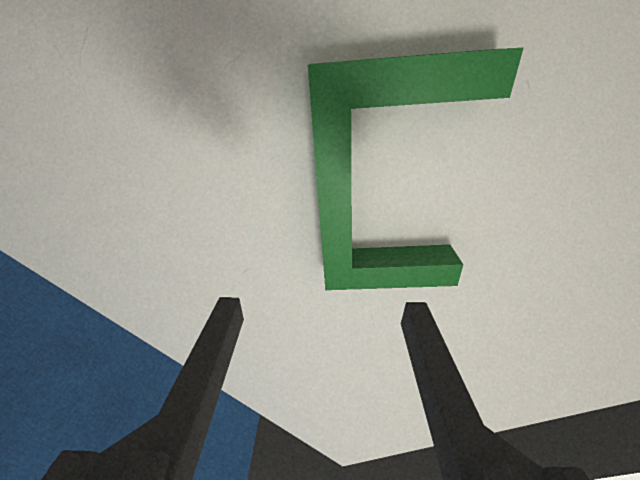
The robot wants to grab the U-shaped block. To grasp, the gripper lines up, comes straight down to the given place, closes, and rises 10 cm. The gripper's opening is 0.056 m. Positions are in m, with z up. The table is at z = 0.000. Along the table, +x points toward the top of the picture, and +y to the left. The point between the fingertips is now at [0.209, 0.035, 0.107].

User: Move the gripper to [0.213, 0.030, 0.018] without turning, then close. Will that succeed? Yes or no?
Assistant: Yes

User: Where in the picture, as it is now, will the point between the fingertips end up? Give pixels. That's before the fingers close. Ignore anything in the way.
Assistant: [331, 195]

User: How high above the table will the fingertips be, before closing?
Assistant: 0.018 m
